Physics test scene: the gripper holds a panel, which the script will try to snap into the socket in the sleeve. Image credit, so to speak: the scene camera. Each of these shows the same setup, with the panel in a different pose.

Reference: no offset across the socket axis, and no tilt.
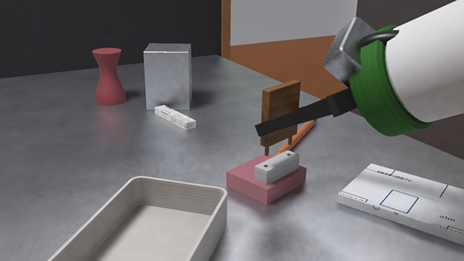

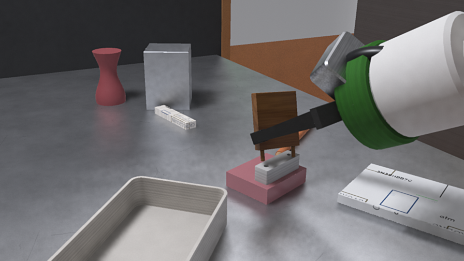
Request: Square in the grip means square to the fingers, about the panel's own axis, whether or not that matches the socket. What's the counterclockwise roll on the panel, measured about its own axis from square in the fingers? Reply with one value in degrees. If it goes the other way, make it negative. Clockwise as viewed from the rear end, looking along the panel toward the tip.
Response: -11

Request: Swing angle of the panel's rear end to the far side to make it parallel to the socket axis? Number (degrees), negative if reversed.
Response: -19

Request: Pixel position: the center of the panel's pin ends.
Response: (278, 158)

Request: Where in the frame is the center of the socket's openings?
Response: (277, 160)

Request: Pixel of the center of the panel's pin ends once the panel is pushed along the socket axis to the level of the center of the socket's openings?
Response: (278, 161)

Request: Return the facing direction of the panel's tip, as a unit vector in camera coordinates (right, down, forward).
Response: [0.07, 1.00, 0.04]

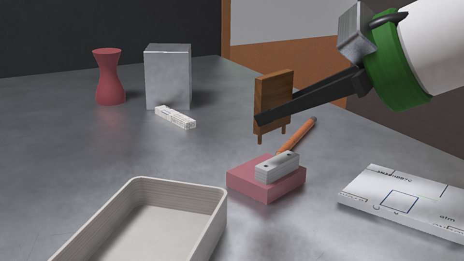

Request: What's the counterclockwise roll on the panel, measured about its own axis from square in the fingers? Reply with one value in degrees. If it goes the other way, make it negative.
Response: -16

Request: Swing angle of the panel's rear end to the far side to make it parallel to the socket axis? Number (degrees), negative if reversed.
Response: 0

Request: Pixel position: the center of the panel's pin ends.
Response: (271, 138)

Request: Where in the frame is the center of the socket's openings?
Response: (277, 160)

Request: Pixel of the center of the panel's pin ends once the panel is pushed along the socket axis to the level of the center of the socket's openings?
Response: (270, 157)

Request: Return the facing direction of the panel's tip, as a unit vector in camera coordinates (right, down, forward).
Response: [-0.01, 0.93, 0.37]

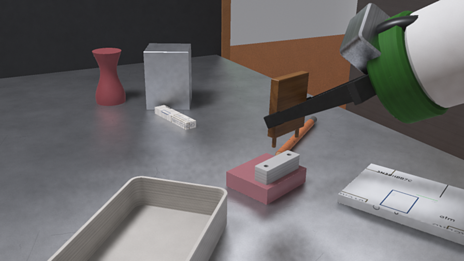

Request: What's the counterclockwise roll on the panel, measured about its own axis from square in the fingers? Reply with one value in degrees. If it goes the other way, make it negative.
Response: -3

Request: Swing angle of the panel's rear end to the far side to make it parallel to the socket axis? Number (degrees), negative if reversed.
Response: -1

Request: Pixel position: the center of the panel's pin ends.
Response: (285, 142)

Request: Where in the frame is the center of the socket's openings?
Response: (277, 160)

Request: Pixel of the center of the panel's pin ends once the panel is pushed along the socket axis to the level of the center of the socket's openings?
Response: (284, 162)

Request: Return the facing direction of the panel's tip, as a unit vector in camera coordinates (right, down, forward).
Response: [-0.03, 0.94, 0.35]

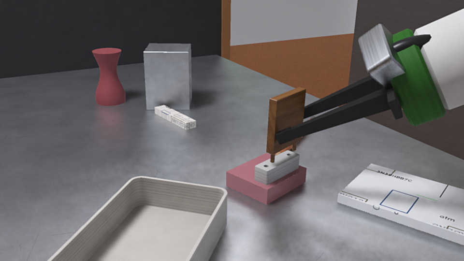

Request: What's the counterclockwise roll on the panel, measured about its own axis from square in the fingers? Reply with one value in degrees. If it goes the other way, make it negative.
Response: -27

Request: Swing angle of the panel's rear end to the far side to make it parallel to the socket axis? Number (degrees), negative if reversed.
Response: 2

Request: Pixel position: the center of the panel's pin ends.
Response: (283, 156)

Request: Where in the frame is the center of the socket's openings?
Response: (277, 160)

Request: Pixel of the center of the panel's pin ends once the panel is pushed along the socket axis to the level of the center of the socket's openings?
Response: (283, 158)

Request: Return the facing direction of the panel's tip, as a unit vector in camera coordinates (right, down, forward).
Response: [-0.03, 0.91, 0.40]

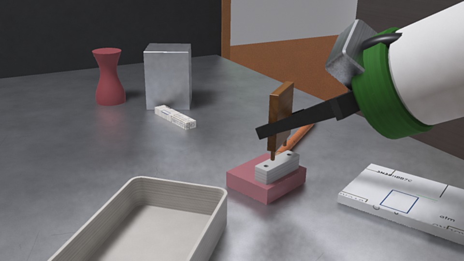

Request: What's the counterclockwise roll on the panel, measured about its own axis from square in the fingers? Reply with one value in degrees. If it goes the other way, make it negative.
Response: 18

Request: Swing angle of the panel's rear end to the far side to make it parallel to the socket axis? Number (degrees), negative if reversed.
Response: 0

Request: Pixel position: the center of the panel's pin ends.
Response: (278, 152)

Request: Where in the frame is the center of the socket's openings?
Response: (277, 160)

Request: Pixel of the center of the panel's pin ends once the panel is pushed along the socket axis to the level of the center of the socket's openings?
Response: (278, 161)

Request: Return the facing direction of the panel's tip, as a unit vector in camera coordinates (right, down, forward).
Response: [-0.01, 0.93, 0.37]

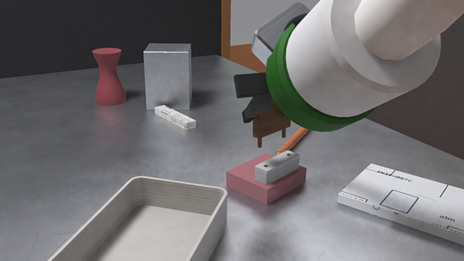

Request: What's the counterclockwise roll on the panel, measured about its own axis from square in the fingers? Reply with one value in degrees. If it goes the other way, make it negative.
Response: 29

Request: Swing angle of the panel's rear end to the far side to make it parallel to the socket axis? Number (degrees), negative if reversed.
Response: -2

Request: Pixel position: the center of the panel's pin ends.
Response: (271, 142)

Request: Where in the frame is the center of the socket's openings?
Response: (277, 160)

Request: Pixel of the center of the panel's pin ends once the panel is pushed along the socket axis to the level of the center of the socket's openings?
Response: (271, 159)

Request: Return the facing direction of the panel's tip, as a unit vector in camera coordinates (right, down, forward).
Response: [0.01, 0.94, 0.33]

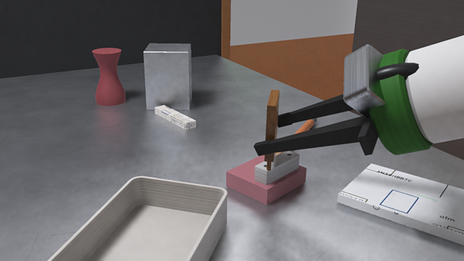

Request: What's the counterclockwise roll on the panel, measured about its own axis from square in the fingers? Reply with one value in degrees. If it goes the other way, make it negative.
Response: 16

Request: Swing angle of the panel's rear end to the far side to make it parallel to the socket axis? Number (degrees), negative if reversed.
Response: 0

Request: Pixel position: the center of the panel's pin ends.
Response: (270, 161)

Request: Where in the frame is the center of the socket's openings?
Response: (277, 160)

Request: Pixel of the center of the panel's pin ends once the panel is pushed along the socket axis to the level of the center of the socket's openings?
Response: (270, 163)

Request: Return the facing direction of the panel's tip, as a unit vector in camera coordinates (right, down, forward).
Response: [-0.02, 0.93, 0.38]
